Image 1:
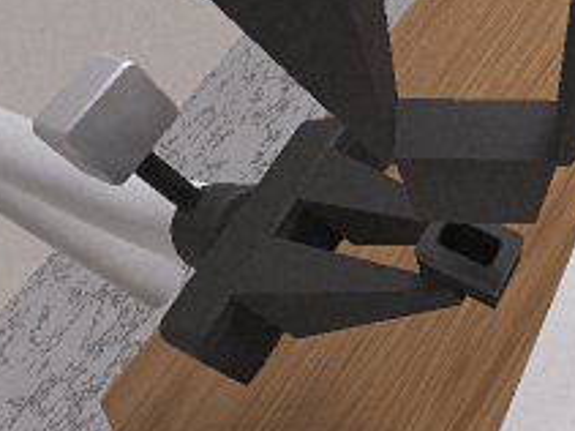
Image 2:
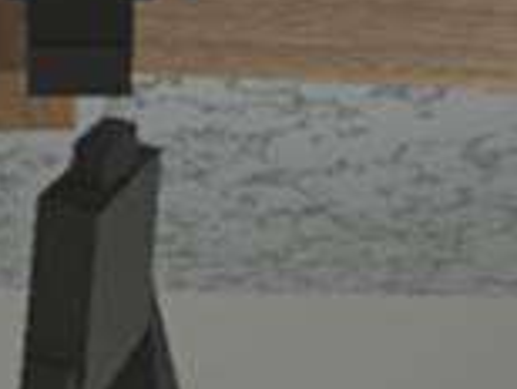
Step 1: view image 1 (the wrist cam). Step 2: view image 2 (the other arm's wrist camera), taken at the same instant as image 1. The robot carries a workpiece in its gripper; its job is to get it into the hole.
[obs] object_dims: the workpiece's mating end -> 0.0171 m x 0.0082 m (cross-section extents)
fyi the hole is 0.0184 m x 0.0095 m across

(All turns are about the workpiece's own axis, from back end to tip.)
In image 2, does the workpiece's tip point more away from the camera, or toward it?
Toward
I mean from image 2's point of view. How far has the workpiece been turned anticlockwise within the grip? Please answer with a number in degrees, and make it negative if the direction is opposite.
0
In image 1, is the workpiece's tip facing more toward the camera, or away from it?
Away
